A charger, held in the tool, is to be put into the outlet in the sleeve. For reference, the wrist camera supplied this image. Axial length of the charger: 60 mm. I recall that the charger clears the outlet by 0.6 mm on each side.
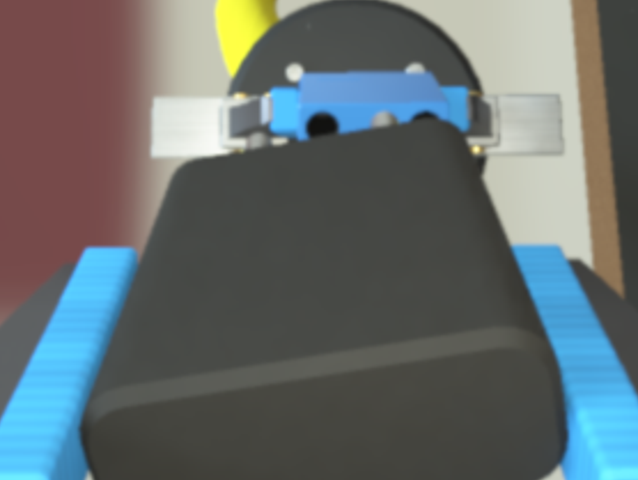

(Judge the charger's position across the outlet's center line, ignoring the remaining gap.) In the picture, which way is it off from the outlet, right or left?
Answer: left
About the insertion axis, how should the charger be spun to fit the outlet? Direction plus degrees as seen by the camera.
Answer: CW 10°
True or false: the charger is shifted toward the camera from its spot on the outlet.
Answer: True
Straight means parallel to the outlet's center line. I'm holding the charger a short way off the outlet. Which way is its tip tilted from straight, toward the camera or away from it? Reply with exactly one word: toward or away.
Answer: toward
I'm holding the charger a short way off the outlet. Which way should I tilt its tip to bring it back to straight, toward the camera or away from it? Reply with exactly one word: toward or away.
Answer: away
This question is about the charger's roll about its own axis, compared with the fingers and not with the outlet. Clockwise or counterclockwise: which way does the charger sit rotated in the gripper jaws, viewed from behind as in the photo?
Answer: Counterclockwise
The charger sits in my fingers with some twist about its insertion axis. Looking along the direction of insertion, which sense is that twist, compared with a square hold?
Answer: Counterclockwise
